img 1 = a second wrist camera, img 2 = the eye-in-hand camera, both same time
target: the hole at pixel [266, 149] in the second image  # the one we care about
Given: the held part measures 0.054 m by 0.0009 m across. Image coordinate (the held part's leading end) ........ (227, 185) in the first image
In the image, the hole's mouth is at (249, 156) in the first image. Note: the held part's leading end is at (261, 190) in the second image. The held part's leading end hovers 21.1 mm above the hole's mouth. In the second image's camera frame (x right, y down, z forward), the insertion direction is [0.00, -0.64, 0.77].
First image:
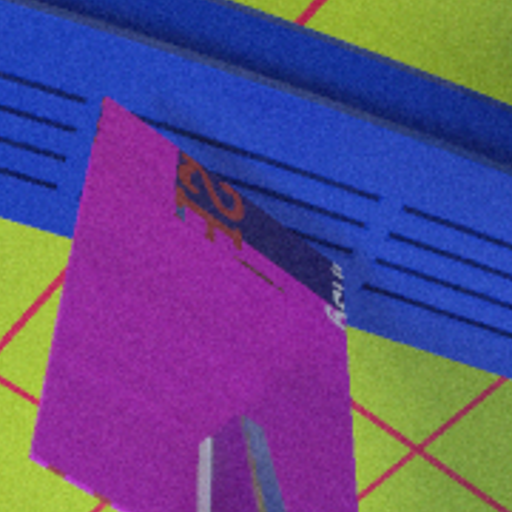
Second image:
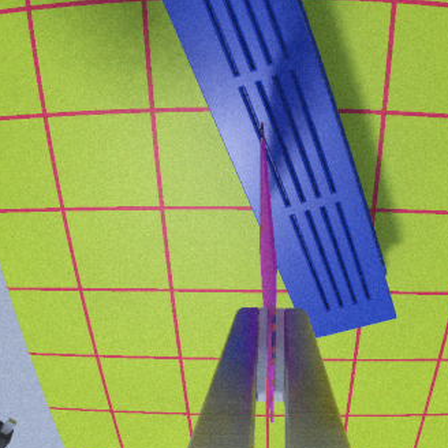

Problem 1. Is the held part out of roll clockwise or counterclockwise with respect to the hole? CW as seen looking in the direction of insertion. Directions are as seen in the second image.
clockwise
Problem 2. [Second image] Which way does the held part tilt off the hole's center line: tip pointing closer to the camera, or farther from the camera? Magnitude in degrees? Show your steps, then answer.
Tip at (261, 190)
50 mm back along its center line: (267, 271)
If it were straight, that would be at (256, 273)
The difference has a component of 2.8 px closer to the camera
At about 2.66 px/mm, that's 2.8 / 2.66 = 1.1 mm
Its rear end leans asin(1.1 / 50) = 1° that way, so its tip points farther from the camera
So: 1° farther
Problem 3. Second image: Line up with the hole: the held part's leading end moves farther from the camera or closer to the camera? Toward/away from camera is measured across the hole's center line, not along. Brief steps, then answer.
The second image: tip at (261, 190), hole at (266, 149)
The first image: tip at (227, 185), hole at (249, 156)
Let g be the gap along the axis, d the offset away from the second image's camera, and s the offset to the right in the second image
s ≈ -1.0 mm
In the second image it looks 15.1 mm out along the axis: 0.44 g + 0.9 d = 15.1
In the first image it looks 5.0 mm out along the axis: 0.46 g - 0.63 d + 0.63 s = 5.0
Solving: g = 21.1 mm, d = 6.5 mm
So: closer
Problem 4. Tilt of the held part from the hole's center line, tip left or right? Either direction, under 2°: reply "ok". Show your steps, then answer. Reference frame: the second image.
Tip at (261, 190)
50 mm back along its center line: (267, 271)
If it were straight, that would be at (256, 273)
The difference has a component of 10.2 px right
At about 3.35 px/mm, that's 10.2 / 3.35 = 3.0 mm
Its rear end leans asin(3.0 / 50) = 3° that way, so its tip points left
So: left
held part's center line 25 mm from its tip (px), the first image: (223, 270)
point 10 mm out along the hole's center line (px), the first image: (250, 181)
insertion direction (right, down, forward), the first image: [0.00, -0.64, 0.77]
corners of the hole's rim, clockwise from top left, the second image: (241, 90), (244, 89), (288, 203), (285, 204)
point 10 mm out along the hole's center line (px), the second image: (265, 160)
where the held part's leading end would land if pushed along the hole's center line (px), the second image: (262, 164)
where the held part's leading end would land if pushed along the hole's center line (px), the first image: (227, 132)
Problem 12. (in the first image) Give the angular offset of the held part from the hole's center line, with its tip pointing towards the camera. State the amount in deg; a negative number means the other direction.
+3
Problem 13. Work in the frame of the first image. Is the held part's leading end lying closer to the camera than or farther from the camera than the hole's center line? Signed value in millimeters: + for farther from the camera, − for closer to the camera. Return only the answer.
-5.3
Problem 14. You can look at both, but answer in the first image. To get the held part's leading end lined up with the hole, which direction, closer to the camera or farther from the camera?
farther
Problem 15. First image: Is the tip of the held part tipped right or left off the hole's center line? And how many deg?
2° right
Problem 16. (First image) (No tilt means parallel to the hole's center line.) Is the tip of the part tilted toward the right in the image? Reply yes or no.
yes
